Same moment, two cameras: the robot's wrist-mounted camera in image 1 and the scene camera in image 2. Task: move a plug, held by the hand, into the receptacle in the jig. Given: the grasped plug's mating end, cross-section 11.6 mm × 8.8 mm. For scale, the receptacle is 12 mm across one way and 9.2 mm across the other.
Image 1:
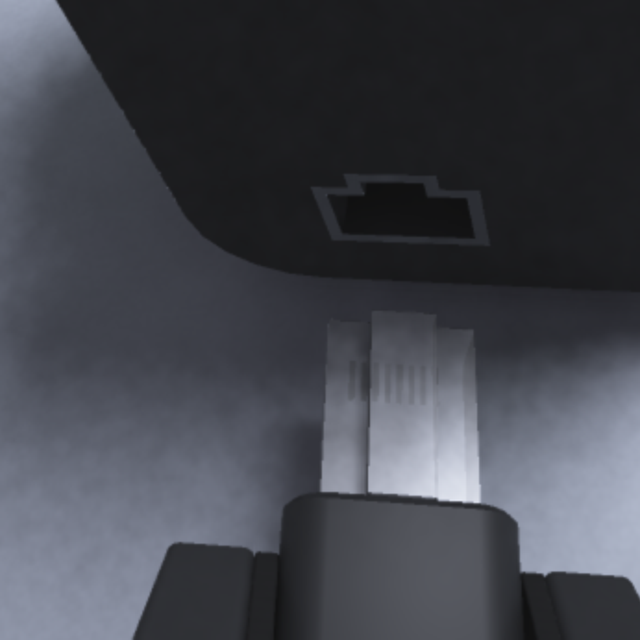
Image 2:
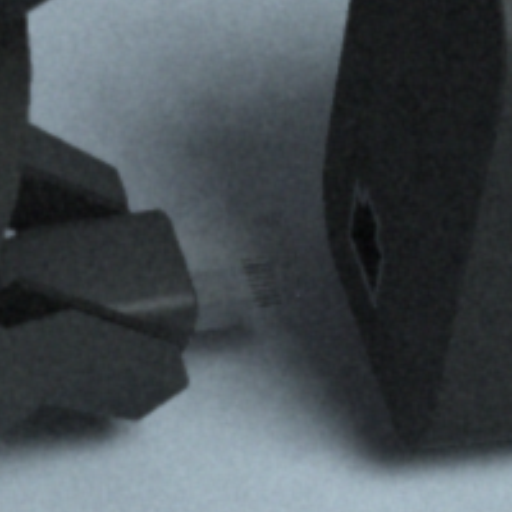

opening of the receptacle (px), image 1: (401, 216)
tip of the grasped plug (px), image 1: (397, 341)
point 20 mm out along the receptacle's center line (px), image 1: (373, 439)
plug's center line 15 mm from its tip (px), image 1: (395, 523)
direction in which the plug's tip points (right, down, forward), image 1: [0.08, -0.81, 0.59]
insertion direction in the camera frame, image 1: [0.17, -0.83, 0.53]
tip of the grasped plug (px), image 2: (283, 264)
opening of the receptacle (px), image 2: (365, 244)
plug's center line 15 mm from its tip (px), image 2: (174, 281)
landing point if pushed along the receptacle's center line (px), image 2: (365, 256)
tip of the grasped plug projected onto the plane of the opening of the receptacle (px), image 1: (411, 224)
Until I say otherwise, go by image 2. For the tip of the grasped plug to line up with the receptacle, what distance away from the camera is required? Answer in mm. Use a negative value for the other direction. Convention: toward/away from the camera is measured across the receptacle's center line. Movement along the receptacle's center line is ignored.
-0.5
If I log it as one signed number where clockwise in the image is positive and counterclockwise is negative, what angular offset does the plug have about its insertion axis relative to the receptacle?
14°
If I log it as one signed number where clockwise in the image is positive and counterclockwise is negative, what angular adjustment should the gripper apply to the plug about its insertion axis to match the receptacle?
-14°
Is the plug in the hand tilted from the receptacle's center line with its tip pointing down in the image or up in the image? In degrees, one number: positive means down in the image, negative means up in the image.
-3
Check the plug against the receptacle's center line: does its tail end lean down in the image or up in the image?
down
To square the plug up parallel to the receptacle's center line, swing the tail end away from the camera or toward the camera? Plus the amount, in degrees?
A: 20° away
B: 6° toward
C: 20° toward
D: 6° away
D
